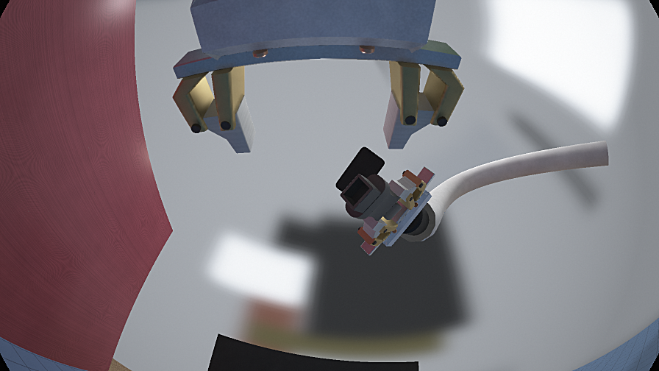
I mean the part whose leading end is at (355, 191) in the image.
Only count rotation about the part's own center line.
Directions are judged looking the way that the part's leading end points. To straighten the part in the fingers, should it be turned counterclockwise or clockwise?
clockwise
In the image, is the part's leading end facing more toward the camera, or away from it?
toward
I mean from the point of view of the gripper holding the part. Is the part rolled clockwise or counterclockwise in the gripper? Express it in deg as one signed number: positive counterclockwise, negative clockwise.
5
